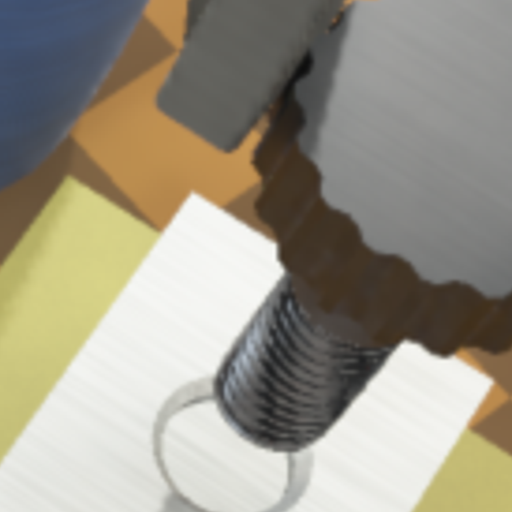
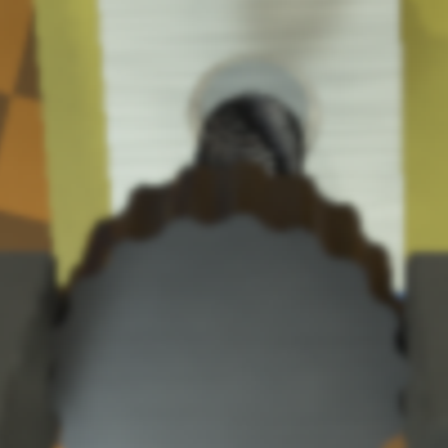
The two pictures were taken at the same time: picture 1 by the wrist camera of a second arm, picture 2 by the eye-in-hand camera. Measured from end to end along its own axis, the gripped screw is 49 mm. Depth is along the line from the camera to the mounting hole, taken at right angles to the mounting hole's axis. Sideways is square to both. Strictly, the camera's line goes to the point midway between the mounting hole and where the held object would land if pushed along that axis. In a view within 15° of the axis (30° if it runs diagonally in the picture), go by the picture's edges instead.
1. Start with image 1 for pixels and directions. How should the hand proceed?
Shift the gripped screw 1.2 mm nearer to the camera. Then push it straight in.
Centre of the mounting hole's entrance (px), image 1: (232, 448)
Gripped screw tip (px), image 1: (273, 396)
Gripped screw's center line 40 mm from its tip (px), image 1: (434, 187)
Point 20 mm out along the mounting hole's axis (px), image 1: (302, 358)
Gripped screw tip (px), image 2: (251, 140)
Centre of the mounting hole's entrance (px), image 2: (254, 116)
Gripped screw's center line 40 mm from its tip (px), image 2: (232, 326)
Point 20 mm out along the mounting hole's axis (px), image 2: (247, 189)
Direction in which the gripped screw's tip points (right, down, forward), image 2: [0.00, -0.24, 0.97]
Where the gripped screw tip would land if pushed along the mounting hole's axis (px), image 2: (254, 107)
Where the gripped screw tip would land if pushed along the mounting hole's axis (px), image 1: (239, 440)
